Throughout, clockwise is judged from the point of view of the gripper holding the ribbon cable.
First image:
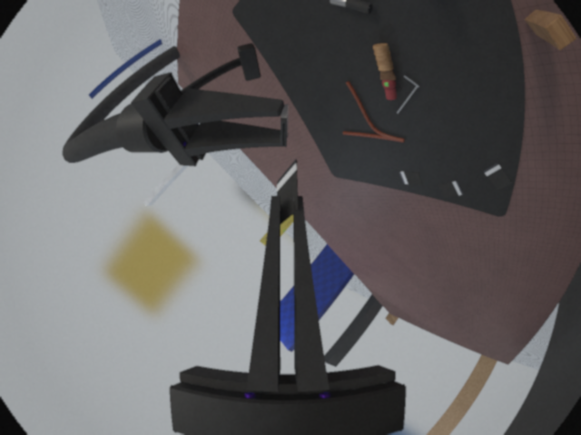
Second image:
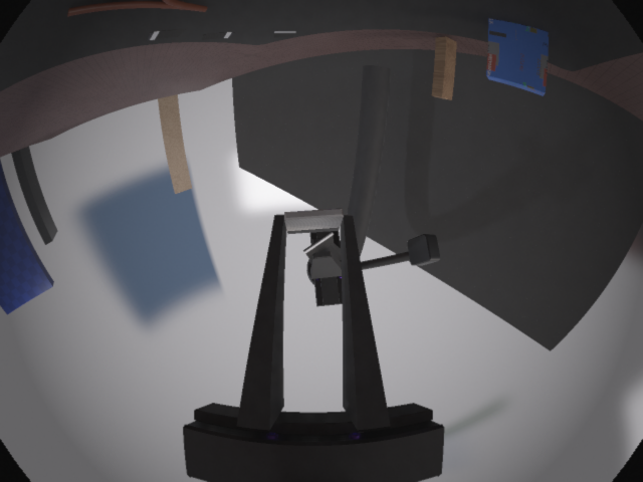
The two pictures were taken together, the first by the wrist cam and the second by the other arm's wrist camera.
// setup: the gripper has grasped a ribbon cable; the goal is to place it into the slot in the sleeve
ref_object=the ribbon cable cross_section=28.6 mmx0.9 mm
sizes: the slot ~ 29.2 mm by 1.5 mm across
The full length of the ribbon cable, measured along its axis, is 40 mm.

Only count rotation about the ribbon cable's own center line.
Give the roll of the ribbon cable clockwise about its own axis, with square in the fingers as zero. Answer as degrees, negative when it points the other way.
29

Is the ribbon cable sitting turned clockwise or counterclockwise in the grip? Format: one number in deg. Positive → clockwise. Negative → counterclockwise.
29
